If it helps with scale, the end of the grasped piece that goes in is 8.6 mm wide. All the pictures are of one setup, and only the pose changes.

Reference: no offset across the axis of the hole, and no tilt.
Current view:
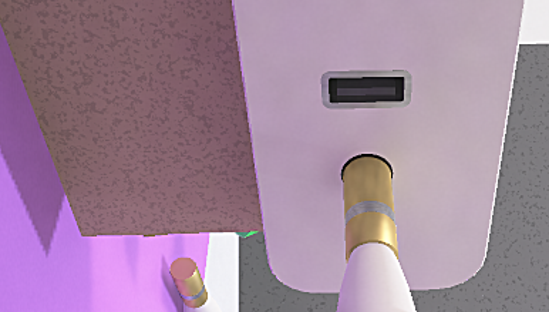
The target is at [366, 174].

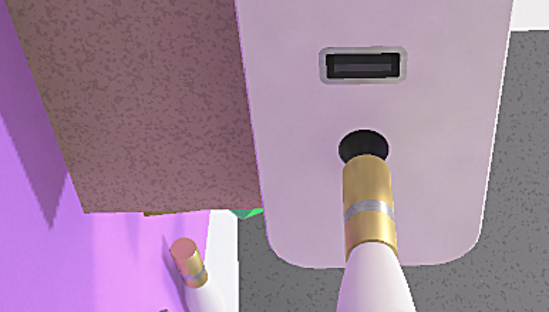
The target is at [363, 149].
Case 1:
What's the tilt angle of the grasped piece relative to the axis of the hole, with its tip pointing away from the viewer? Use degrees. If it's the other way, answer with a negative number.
0

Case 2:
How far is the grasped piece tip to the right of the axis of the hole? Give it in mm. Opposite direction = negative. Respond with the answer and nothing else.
0.2

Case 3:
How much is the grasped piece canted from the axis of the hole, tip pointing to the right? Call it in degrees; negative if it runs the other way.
0
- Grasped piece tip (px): [366, 172]
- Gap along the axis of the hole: 6.2 mm

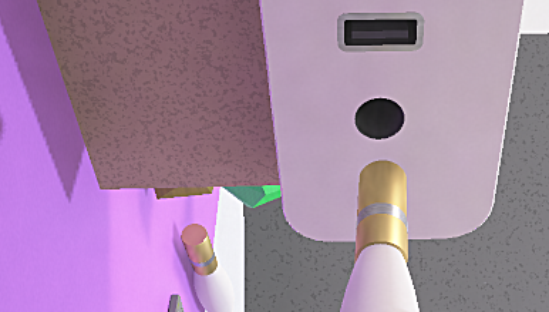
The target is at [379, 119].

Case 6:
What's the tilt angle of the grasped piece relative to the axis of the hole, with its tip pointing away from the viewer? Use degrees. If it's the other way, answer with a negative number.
2

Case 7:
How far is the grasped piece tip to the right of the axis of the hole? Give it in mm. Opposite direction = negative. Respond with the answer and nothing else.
-0.3

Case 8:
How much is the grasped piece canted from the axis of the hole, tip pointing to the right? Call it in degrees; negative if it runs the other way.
4
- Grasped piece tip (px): [382, 178]
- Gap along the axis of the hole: 12.1 mm

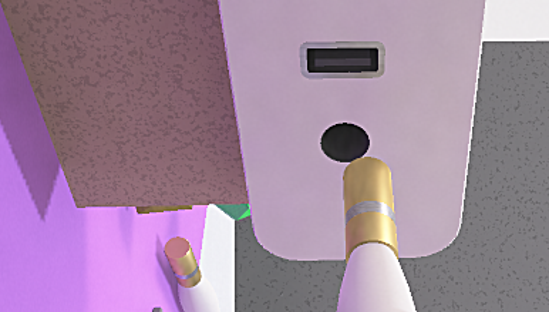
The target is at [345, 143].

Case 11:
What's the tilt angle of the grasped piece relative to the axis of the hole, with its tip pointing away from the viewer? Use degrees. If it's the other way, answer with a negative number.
0

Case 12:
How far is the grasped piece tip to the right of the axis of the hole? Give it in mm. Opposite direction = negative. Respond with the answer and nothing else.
3.8

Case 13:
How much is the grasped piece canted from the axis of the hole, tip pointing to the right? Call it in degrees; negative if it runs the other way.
0
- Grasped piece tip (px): [367, 174]
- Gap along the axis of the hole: 11.3 mm

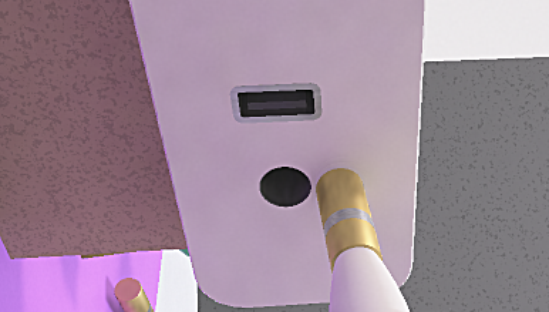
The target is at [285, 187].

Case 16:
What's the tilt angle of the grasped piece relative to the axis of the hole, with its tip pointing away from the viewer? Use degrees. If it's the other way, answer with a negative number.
2

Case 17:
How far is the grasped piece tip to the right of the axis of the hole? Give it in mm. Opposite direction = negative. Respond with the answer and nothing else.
9.7

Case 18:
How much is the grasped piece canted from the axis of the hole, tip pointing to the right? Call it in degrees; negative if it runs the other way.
-5
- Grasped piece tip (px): [339, 186]
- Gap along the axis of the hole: 0.9 mm
